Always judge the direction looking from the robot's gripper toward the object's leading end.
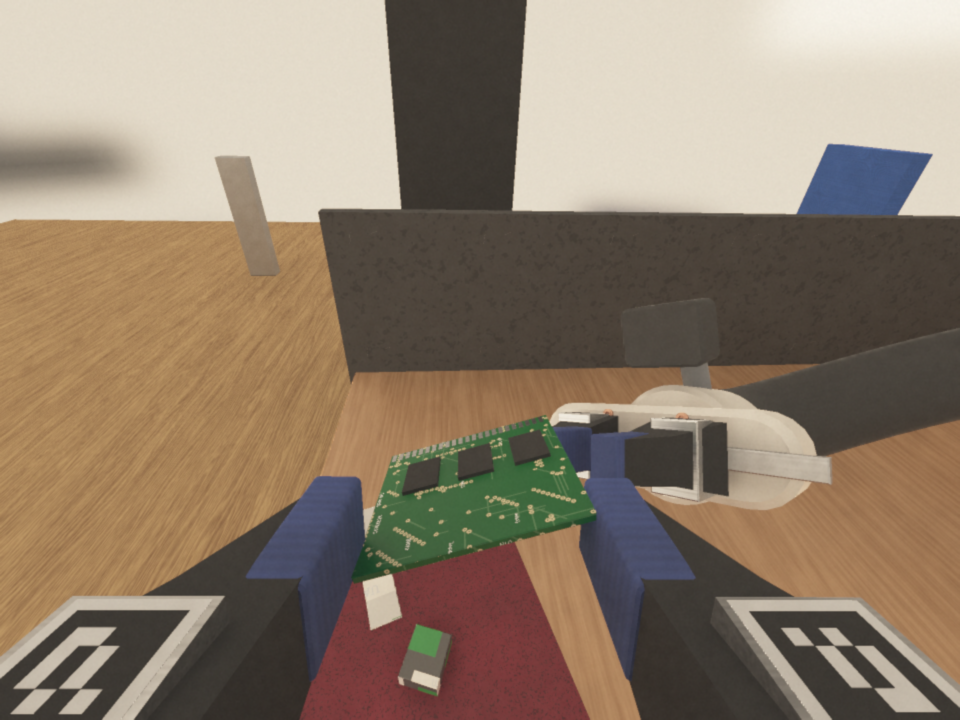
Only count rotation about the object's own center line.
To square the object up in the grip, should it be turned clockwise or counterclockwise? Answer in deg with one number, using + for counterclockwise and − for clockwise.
-16.0
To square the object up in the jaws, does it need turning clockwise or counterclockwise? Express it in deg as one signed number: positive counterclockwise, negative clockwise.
-16.0
